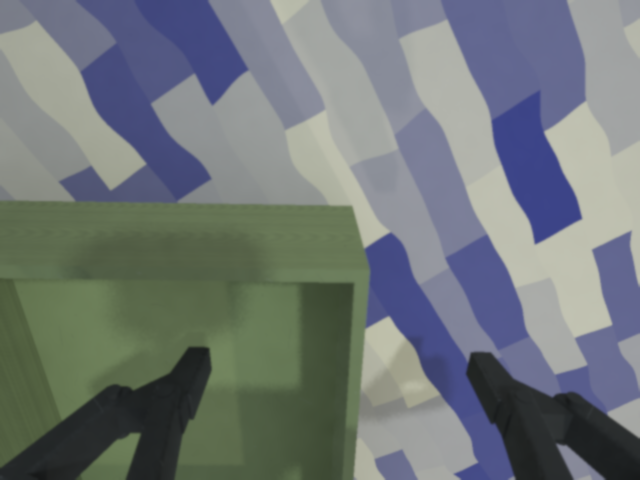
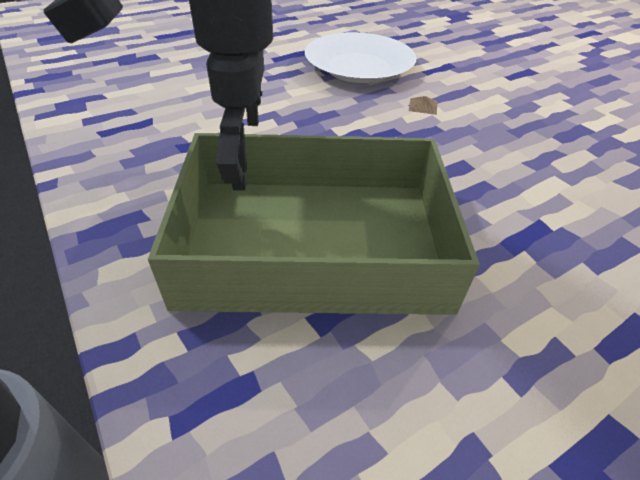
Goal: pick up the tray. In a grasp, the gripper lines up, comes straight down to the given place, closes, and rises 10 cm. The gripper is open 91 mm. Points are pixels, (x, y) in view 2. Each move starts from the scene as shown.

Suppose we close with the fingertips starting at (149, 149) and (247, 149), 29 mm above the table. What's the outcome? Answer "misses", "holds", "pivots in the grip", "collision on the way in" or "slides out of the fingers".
misses

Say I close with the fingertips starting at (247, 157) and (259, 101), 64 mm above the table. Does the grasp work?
No.

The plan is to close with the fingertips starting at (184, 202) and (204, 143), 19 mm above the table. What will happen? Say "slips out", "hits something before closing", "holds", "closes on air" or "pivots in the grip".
hits something before closing

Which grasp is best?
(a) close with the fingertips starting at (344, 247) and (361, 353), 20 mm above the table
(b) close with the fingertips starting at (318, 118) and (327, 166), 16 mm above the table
(a)

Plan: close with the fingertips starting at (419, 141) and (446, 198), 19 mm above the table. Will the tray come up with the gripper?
No
